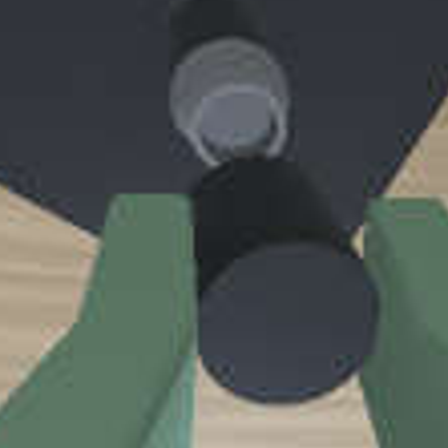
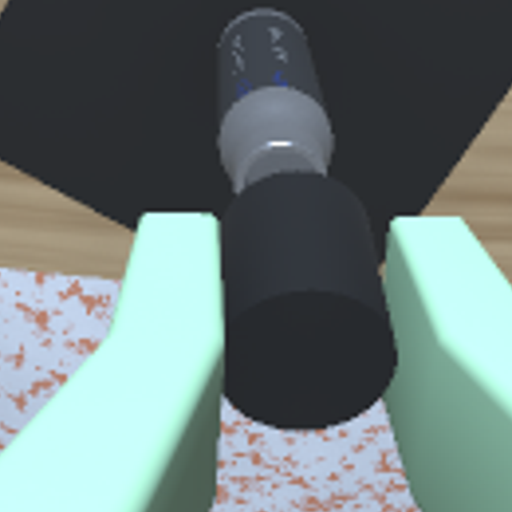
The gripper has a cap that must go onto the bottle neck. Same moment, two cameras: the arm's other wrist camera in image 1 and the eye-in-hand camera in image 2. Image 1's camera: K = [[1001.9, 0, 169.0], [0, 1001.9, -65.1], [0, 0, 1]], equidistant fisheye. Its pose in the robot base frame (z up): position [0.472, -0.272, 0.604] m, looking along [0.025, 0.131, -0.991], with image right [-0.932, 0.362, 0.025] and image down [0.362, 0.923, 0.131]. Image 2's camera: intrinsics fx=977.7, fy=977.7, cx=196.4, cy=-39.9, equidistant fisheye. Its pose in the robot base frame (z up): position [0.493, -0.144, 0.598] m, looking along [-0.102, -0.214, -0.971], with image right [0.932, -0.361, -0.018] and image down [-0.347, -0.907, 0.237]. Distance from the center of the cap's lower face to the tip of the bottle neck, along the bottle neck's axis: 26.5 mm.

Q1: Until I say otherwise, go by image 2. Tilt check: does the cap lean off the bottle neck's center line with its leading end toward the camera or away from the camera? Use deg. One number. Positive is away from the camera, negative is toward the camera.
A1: -1

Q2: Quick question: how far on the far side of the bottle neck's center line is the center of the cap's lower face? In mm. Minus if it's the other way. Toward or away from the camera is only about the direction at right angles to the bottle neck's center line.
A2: -5.3

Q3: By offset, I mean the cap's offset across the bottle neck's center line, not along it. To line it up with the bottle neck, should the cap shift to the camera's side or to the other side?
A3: the other side

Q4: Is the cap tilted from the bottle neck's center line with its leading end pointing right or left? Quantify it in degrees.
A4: right, 2°
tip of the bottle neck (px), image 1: (238, 128)
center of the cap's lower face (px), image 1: (254, 225)
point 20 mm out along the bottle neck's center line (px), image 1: (251, 172)
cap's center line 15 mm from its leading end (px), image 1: (270, 271)
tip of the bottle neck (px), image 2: (281, 185)
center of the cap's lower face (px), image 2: (294, 235)
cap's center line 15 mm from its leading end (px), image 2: (300, 294)
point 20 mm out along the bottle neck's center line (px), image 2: (289, 244)
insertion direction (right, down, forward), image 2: [0.02, -0.24, 0.97]
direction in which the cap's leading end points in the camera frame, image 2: [0.04, -0.25, 0.97]
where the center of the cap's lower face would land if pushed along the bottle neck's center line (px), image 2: (283, 156)
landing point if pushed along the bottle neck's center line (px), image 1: (237, 159)

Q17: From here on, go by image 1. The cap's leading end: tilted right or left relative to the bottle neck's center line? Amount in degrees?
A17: left, 2°
